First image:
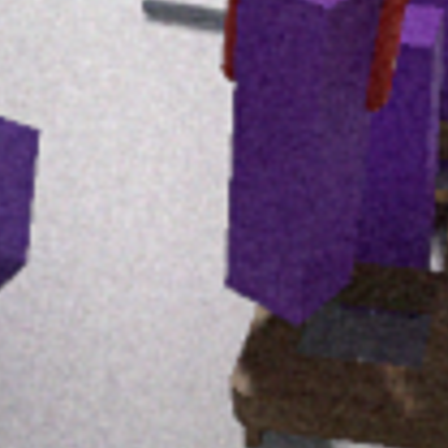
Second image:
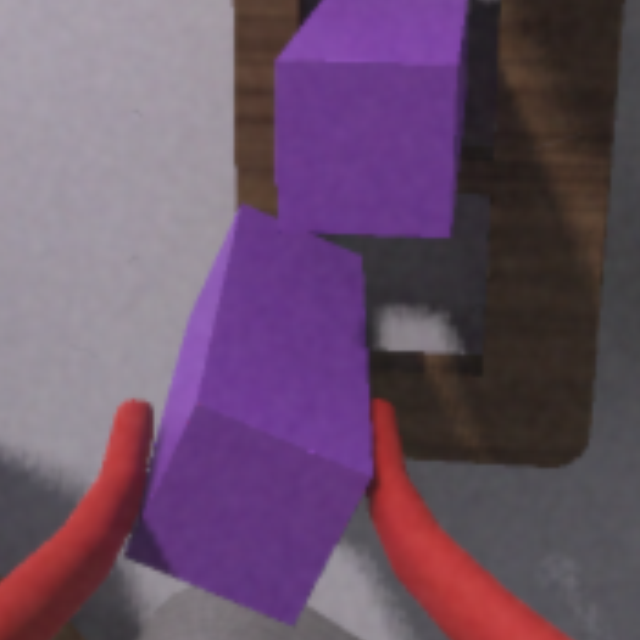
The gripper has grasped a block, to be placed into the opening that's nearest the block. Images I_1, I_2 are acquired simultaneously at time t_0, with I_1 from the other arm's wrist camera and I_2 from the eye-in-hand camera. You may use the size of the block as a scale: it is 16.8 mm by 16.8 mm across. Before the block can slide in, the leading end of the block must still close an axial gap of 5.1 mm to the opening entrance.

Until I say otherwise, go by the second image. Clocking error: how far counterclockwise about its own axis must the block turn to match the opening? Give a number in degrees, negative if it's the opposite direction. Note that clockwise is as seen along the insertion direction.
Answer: 24.2
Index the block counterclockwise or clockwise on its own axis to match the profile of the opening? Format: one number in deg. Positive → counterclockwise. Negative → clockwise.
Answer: 24.2
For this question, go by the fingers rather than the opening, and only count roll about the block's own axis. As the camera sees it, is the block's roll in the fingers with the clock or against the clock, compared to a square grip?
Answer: with the clock
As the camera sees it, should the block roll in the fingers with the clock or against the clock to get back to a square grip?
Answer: against the clock
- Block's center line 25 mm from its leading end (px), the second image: [265, 358]
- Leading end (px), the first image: [288, 284]
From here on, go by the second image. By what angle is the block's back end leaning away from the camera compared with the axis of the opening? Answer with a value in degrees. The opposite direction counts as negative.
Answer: -1.7
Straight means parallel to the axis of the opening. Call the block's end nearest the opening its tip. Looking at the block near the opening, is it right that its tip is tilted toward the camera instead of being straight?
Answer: No
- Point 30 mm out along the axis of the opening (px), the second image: [372, 369]
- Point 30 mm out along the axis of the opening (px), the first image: [365, 182]
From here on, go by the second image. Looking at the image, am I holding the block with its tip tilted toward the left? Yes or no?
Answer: Yes
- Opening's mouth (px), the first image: [364, 316]
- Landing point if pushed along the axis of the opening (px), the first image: [288, 305]
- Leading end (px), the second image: [274, 286]
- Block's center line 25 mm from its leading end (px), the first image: [297, 173]
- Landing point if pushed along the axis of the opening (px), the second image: [280, 274]
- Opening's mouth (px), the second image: [391, 283]
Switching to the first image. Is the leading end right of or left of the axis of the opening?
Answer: Left
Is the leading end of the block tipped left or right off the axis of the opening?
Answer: Left
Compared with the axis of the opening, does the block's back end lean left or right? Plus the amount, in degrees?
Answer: 5.7 degrees right
